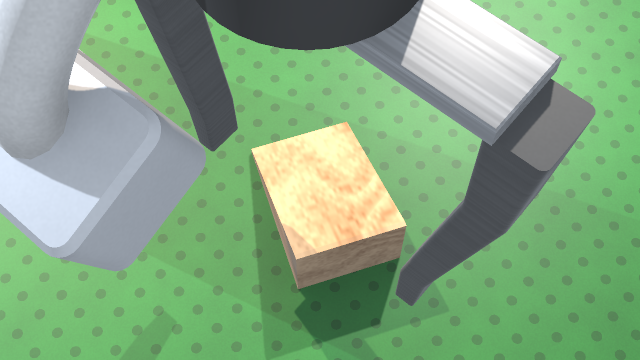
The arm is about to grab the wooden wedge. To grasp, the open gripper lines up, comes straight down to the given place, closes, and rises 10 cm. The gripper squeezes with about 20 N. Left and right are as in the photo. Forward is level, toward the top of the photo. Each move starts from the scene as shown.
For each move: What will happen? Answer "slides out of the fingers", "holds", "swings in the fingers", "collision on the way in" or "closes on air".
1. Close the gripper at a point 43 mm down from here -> slides out of the fingers
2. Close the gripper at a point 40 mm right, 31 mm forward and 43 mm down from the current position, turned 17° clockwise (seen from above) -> closes on air
